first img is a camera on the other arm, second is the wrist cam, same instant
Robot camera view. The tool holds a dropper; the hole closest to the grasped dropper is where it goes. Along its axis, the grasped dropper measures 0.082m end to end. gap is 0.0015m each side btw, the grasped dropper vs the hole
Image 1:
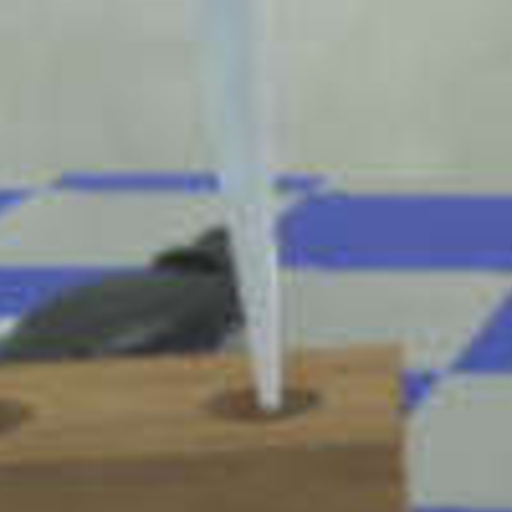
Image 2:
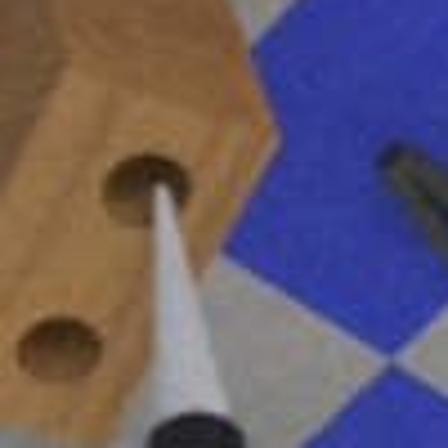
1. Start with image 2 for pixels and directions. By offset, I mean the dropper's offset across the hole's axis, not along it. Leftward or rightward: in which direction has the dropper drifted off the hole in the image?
Rightward

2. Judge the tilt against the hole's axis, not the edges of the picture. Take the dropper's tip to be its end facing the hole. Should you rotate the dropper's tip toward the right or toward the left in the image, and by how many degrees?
Toward the left, 4°

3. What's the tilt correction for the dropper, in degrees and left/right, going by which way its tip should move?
4° left

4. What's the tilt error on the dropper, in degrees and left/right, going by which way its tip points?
4° right
